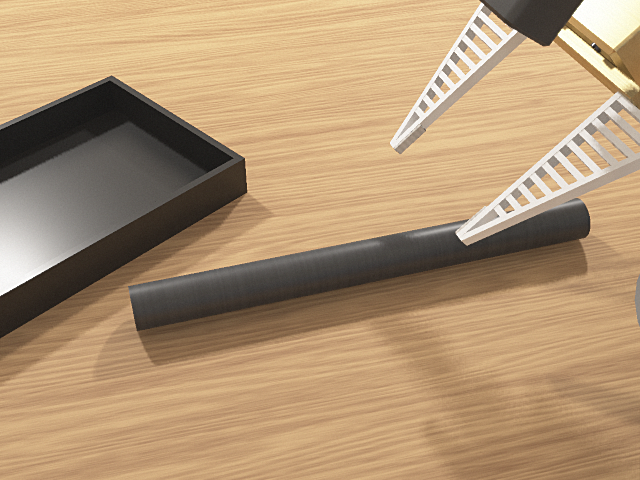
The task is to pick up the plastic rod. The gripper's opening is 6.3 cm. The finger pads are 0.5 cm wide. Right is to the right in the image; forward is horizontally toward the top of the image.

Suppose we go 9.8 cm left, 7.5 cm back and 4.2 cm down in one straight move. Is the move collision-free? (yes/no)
no
